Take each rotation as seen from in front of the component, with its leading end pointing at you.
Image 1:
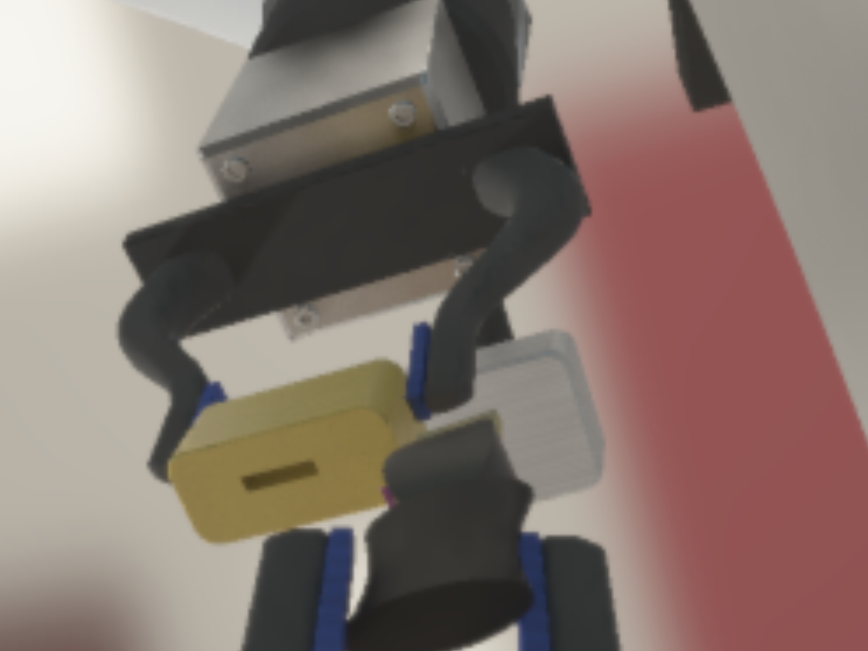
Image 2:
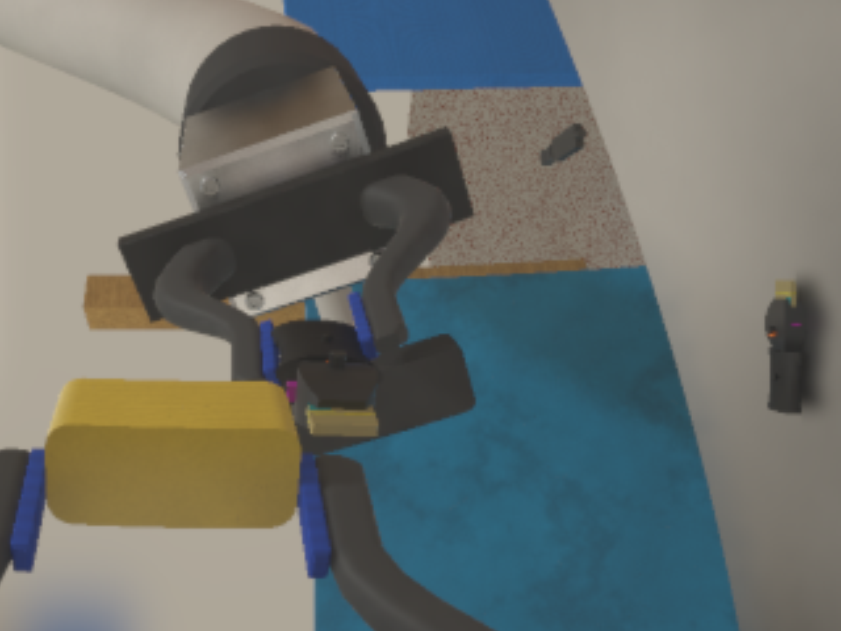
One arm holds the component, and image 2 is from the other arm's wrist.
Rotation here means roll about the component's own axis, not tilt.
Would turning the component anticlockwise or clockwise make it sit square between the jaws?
Anticlockwise
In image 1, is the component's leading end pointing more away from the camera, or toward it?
Away
